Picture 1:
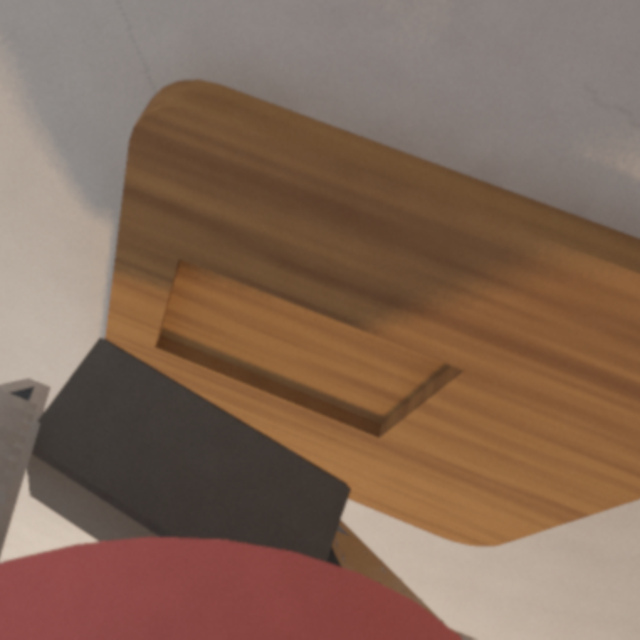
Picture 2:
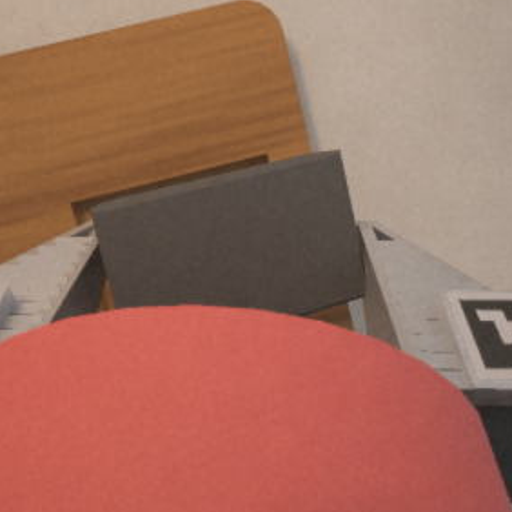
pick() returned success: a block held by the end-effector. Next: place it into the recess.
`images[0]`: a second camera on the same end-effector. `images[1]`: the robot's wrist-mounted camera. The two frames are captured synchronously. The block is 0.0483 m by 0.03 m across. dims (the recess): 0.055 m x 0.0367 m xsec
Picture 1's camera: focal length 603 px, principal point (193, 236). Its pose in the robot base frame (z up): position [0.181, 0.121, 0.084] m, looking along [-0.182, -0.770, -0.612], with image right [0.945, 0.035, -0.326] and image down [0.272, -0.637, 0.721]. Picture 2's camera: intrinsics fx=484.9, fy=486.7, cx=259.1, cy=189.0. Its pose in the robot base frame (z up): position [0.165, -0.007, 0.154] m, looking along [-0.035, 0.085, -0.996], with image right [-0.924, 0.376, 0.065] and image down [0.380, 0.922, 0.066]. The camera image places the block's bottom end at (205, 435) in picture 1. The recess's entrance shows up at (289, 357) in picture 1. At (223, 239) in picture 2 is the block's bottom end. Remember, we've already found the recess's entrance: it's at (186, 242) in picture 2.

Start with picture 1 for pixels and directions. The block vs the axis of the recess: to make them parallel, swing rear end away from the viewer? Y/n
yes
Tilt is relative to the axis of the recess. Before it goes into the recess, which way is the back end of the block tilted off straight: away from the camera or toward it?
The back end is tilted 2° toward the camera.
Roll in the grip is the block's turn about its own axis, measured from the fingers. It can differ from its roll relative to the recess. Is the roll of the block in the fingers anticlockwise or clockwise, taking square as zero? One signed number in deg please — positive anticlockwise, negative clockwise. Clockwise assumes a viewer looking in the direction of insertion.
14
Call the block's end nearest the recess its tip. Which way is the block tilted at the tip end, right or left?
Right
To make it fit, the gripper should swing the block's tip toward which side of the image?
Left
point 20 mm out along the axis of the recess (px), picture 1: (264, 448)
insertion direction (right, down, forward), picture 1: [0.33, -0.72, 0.61]
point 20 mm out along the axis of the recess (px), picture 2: (179, 257)
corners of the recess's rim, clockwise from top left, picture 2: (70, 202), (267, 153), (298, 280), (106, 331)
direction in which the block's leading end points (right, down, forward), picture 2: [-0.22, -0.03, 0.98]
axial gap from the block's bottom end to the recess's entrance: 21.4 mm
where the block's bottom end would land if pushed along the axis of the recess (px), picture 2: (224, 226)
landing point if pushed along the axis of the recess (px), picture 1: (237, 341)
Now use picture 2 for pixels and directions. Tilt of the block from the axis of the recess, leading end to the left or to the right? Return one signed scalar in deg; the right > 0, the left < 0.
-9
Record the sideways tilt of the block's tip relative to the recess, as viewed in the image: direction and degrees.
Left, 9°
